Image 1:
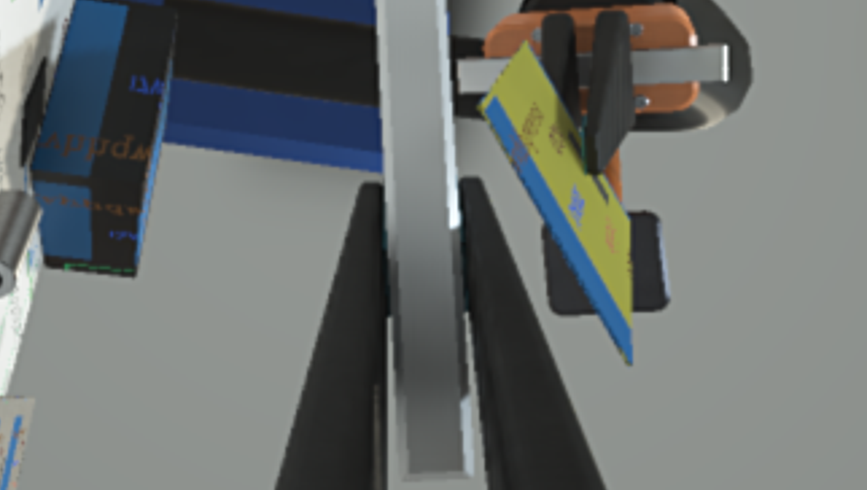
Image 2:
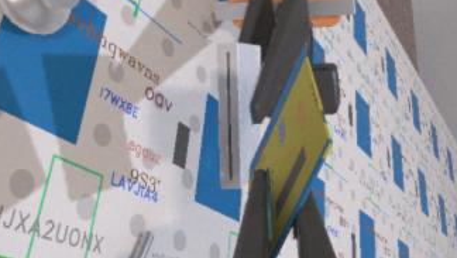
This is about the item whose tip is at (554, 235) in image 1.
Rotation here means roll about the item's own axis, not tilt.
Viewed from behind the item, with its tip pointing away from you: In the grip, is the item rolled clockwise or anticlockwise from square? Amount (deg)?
26 degrees clockwise
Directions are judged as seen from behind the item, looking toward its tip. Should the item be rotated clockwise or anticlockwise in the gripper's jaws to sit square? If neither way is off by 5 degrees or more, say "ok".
anticlockwise
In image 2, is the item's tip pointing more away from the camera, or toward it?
away
